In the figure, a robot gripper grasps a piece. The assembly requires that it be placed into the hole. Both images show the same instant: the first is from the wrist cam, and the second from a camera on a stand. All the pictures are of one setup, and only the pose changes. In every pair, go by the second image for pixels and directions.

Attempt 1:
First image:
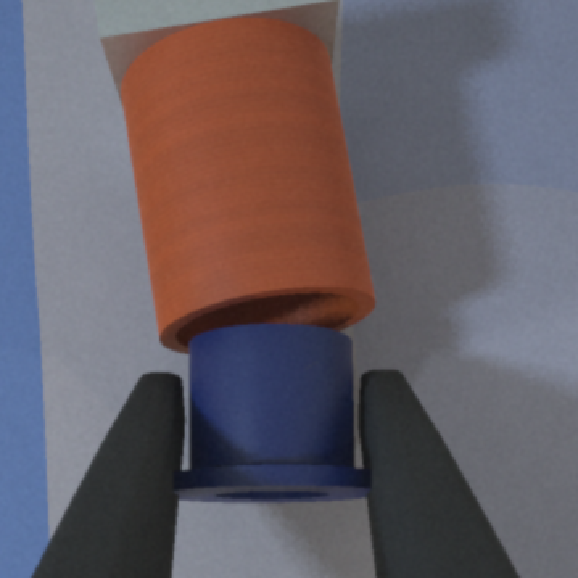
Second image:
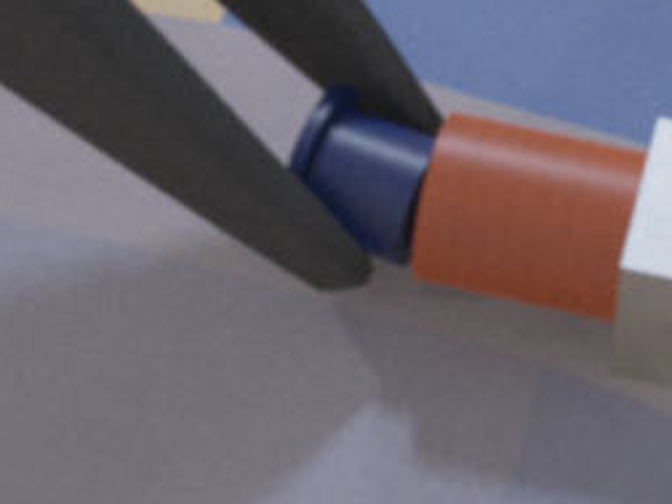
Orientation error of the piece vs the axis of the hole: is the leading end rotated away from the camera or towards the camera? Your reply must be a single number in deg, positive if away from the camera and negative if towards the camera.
-5

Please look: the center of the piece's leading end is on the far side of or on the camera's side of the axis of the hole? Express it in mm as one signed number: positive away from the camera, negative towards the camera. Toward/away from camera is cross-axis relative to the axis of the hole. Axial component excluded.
2.6

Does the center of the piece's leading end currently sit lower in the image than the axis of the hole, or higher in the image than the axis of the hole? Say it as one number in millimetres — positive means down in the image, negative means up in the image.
1.7

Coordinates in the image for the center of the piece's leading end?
(424, 205)

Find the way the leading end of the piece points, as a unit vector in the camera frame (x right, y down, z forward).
[0.94, 0.32, -0.14]

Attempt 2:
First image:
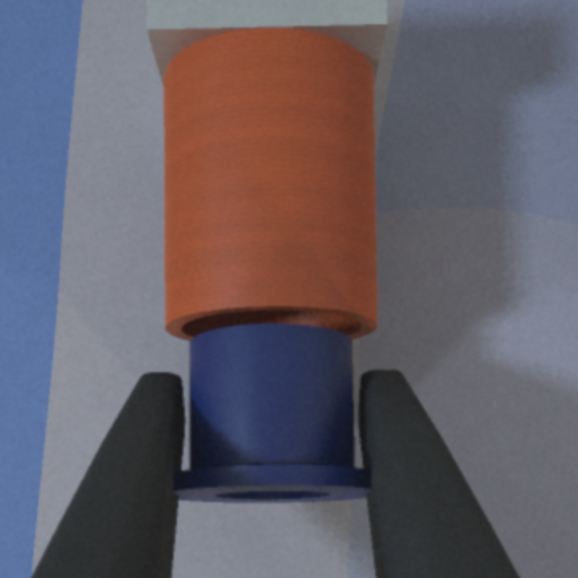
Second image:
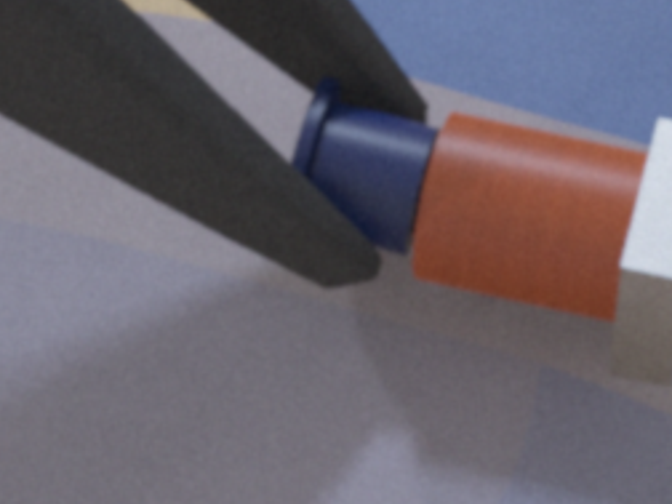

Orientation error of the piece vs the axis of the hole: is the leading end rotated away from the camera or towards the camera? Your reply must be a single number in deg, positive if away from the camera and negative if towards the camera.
3

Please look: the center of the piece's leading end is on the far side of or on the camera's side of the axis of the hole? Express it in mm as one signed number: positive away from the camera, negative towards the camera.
0.1

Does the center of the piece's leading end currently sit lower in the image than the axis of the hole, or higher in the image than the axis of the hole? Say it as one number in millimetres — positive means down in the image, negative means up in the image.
0.0

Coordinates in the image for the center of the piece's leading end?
(422, 192)

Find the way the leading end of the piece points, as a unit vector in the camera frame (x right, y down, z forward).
[0.97, 0.24, 0.01]

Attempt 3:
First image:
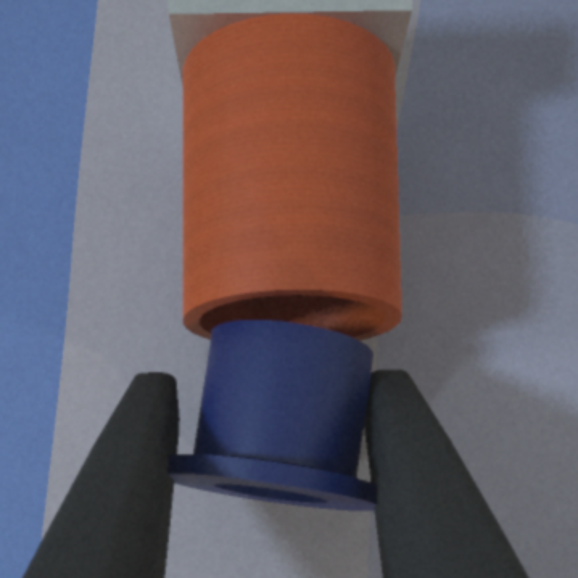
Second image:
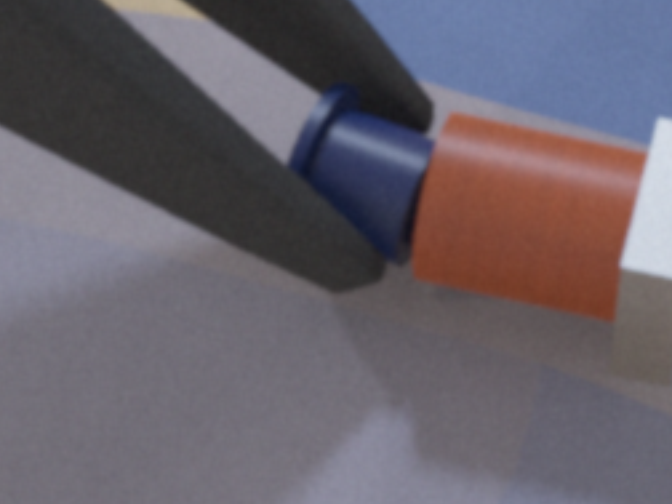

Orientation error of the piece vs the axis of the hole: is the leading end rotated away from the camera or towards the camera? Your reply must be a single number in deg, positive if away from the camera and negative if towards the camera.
-4

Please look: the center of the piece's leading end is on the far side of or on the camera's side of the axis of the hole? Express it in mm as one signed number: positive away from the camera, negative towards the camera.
2.6

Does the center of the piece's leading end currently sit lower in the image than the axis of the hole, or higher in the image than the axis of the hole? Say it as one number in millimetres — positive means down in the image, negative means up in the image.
1.7

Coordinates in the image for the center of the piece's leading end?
(422, 205)

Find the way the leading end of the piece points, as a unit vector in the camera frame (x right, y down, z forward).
[0.93, 0.33, -0.13]

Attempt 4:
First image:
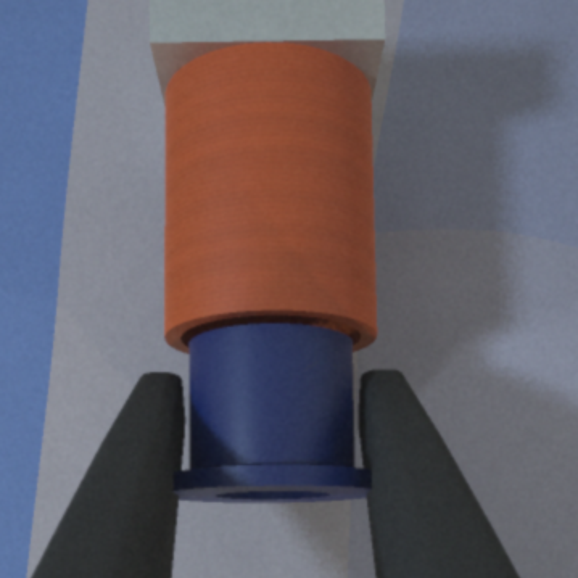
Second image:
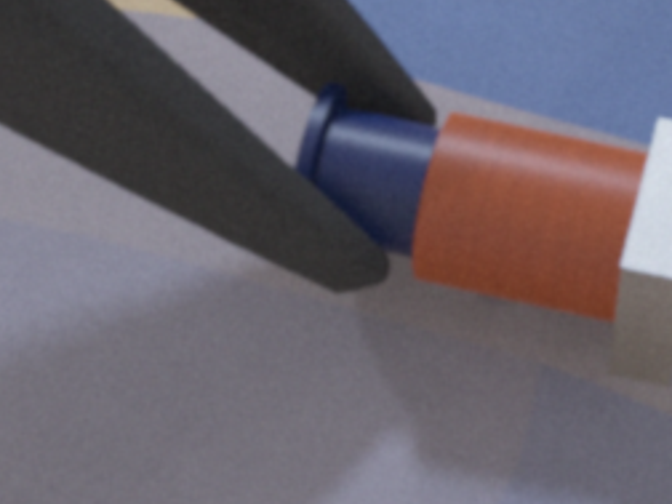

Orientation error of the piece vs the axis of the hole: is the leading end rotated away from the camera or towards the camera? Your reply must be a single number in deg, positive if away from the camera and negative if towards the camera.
0

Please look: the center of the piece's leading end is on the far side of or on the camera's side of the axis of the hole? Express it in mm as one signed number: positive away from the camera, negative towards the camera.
0.0

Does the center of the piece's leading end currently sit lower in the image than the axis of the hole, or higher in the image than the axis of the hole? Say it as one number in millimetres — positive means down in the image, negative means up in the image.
0.0

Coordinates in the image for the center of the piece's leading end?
(430, 194)

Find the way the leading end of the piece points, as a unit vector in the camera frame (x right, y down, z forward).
[0.98, 0.21, -0.05]

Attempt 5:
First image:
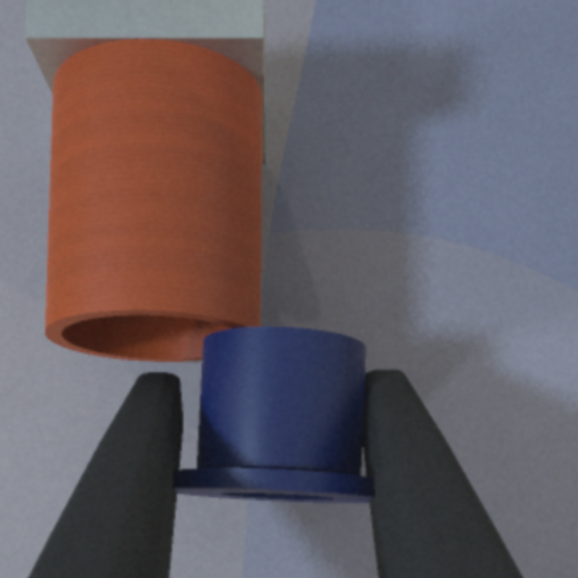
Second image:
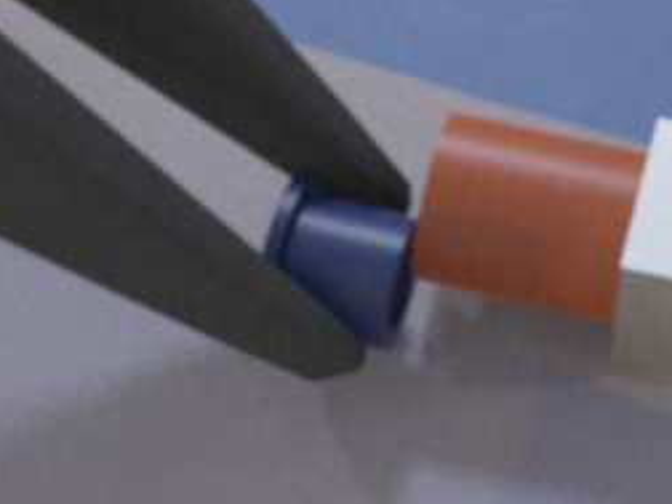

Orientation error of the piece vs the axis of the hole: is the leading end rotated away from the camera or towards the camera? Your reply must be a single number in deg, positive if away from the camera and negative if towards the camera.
-2

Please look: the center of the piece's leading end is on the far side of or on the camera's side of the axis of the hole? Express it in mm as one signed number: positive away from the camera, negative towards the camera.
-6.7

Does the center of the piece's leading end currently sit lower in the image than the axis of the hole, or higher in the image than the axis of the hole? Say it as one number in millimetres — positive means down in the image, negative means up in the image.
12.6

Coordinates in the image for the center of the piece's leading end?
(403, 285)

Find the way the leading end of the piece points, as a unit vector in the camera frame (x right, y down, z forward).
[0.97, 0.23, -0.09]

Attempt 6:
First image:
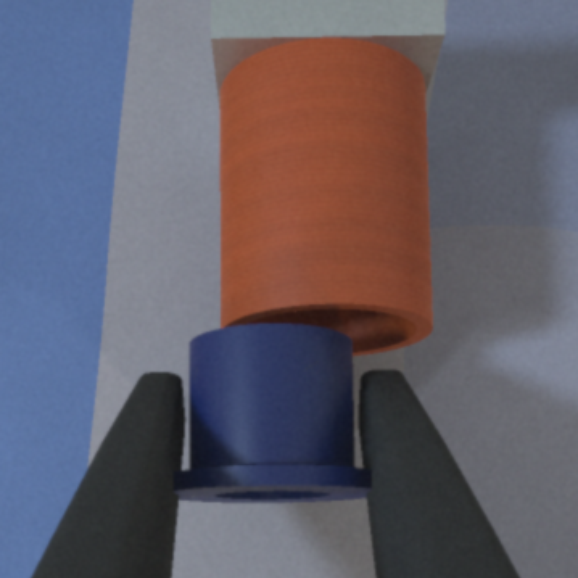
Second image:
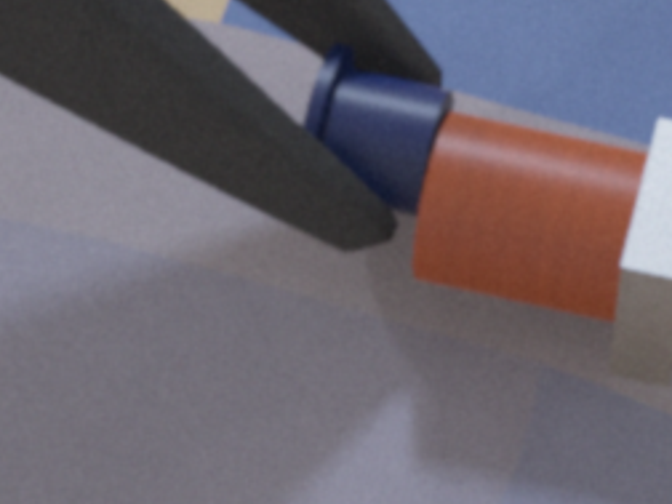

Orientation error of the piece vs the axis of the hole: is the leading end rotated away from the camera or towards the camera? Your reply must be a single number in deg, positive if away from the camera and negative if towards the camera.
0

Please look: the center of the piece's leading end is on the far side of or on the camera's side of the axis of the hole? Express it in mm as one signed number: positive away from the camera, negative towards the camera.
2.8

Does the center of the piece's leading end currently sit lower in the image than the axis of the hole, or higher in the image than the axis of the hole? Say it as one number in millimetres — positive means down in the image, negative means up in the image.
-5.5

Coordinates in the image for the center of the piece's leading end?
(437, 154)

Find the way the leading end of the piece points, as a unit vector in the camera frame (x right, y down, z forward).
[0.98, 0.21, -0.05]
